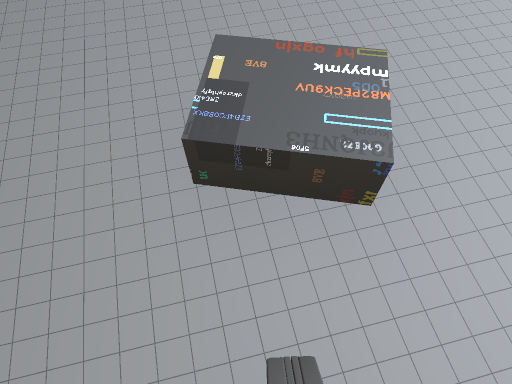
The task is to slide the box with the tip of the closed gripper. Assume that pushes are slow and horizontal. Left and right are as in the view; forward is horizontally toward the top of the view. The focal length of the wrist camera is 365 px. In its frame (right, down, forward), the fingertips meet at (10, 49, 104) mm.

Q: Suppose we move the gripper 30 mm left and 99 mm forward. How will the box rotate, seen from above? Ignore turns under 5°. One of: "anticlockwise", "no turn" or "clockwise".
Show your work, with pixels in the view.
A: The push goes from (290, 363) to (208, 108).
In the view, it goes mostly up.
The center of mass is at (290, 116).
The push's line passes left of the center of mass.
Pushing up, left of the center of mass, turns it clockwise.
Answer: clockwise

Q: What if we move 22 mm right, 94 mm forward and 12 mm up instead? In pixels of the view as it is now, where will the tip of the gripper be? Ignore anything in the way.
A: (337, 96)

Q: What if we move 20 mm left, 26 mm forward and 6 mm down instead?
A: (225, 280)
